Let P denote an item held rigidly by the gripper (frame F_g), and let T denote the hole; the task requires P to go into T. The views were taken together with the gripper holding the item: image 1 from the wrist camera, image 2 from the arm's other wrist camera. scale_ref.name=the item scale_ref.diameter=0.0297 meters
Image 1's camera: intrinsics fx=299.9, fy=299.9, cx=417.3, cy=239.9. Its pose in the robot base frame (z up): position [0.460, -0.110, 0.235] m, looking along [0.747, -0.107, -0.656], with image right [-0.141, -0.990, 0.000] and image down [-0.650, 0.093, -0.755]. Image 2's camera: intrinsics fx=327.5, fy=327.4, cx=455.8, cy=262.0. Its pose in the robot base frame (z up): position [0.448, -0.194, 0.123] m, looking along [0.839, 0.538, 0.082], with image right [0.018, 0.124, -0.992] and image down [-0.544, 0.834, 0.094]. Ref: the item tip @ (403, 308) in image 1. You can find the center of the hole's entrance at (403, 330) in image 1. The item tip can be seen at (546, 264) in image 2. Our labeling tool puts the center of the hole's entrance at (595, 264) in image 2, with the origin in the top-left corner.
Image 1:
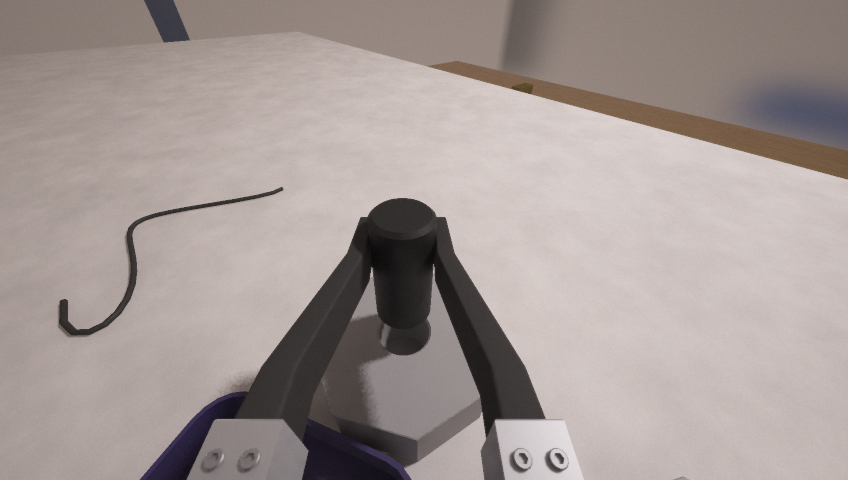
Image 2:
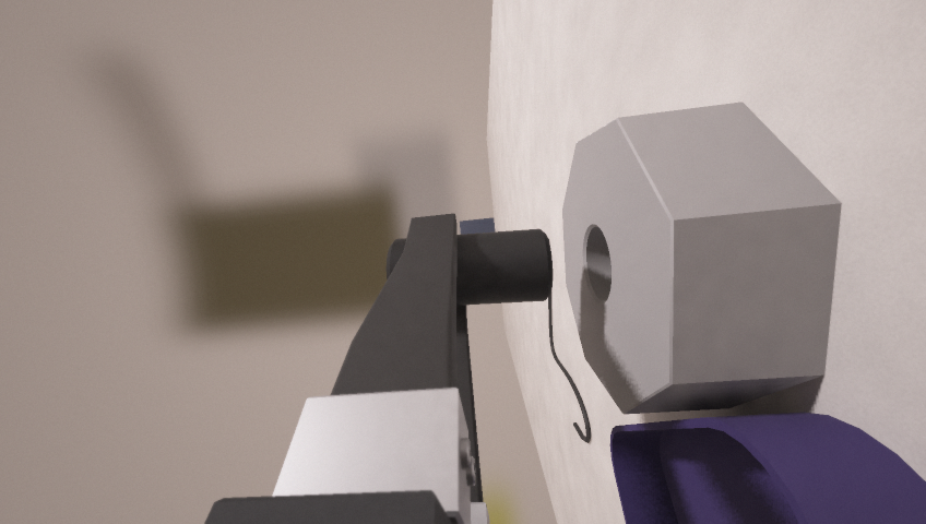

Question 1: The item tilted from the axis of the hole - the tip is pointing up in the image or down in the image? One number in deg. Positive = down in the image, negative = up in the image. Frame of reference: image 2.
2

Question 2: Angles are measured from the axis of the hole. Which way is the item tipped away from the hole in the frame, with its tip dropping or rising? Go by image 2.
dropping

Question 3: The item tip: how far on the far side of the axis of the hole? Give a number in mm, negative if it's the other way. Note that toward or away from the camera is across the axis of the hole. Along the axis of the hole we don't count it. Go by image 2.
1.2

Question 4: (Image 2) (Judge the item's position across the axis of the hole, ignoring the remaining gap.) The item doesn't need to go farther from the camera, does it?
No, it doesn't.

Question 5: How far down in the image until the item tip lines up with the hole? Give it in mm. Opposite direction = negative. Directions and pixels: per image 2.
1.7

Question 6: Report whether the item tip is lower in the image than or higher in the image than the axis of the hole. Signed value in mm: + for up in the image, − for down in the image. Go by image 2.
1.7

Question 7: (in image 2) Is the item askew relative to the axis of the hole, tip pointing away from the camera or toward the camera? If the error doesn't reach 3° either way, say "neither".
neither

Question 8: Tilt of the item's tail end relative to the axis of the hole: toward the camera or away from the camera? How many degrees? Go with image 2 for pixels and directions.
0°
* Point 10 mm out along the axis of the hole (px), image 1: (403, 321)
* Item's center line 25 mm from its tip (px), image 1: (403, 277)
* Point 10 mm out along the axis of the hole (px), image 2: (570, 266)
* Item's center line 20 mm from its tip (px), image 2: (497, 267)
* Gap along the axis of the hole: 19.2 mm
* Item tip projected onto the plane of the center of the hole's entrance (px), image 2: (594, 260)
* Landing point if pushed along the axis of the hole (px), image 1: (404, 327)

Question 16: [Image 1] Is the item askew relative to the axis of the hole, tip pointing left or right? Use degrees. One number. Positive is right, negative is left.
-1

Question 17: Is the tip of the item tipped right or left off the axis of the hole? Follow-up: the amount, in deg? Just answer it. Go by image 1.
1° left
